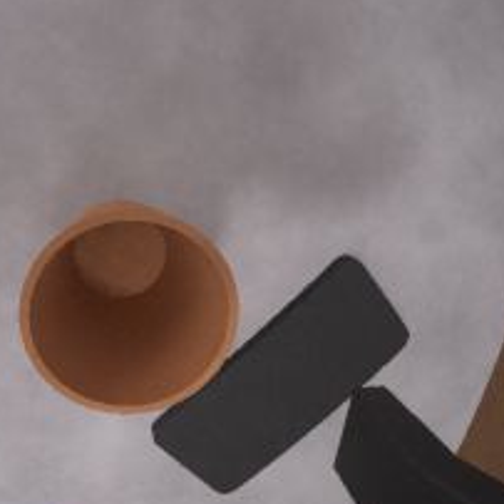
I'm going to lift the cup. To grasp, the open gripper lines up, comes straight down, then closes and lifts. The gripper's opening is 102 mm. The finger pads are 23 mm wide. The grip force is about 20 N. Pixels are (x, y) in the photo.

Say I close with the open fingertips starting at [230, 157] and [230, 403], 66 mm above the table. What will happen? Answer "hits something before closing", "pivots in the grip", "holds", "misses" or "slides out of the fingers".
slides out of the fingers
